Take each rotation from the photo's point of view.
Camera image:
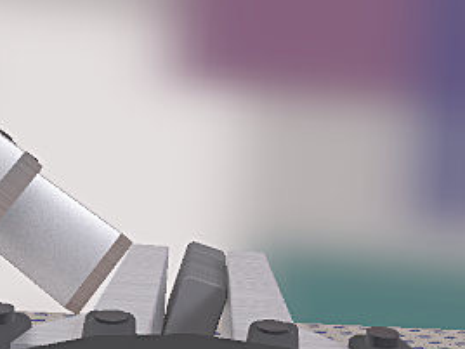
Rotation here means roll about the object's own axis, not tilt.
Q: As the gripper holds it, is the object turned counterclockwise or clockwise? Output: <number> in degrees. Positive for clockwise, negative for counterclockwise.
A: 14.8

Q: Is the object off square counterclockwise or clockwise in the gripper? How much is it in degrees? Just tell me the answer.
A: 14.8° clockwise
